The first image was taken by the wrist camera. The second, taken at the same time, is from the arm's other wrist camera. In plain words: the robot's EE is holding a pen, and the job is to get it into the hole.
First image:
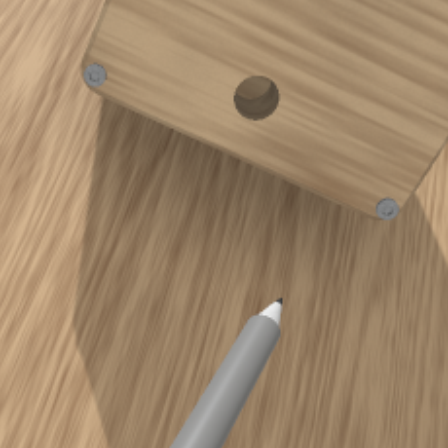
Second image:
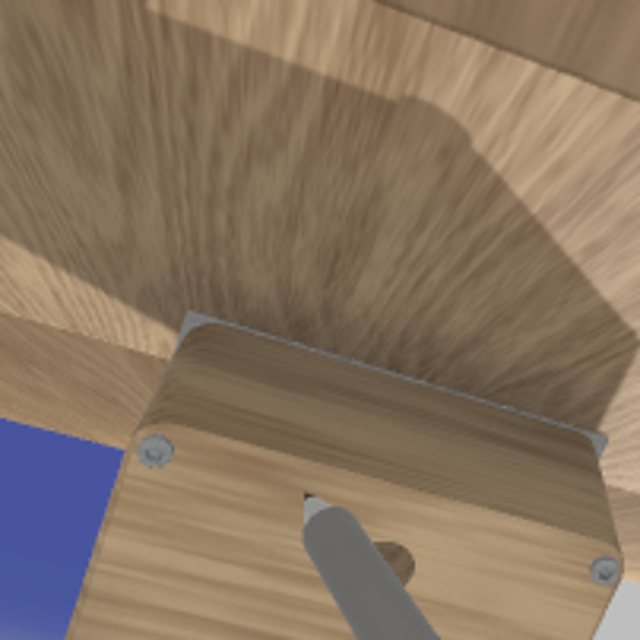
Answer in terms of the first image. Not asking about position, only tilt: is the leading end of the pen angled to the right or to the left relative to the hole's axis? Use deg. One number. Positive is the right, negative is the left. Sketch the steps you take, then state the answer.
Leading end at [280, 299]
50 mm back along its center line: [210, 423]
If it were straight, that would be at [303, 420]
The difference has a component of 93.0 px to the left
At about 5.15 px/mm, that's 93.0 / 5.15 = 18.1 mm
Its rear end leans asin(18.1 / 50) = 21° that way, so its leading end points to the right
Answer: 21
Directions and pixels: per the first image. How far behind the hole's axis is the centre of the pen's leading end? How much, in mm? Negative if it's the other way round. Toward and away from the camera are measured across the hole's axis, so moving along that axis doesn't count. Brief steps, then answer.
The first image: leading end at [280, 299], hole at [256, 98]
The second image: leading end at [306, 495], hole at [383, 567]
Let g be the gap along the axis, d the offset away from the first image's camera, and s the offset to the right in the first image
s ≈ -4.7 mm
In the first image it looks 50.8 mm out along the axis: 0.2 g + 0.98 d + 0.06 s = 50.8
In the second image it looks -11.0 mm out along the axis: 0.57 g - 0.75 d + 0.33 s = -11.0
Solving: g = 41.0 mm, d = 43.8 mm
Answer: 43.8
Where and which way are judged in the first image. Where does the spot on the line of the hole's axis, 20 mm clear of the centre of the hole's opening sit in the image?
[260, 113]
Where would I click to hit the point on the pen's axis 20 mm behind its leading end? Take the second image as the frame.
[339, 547]
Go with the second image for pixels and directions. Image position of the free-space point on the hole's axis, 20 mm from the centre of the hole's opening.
[378, 628]
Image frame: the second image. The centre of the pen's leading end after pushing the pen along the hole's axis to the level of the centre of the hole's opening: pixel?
[329, 383]
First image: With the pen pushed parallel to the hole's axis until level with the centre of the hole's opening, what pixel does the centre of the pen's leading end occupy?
[269, 238]
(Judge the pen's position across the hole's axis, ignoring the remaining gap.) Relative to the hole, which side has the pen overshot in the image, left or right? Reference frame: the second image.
Left
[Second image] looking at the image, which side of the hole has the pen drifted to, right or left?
left
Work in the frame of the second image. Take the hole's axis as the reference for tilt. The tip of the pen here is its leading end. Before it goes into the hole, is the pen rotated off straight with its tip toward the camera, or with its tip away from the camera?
It's rotated with its tip away from the camera.
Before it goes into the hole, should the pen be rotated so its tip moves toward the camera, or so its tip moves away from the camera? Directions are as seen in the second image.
It should be rotated so its tip moves toward the camera.
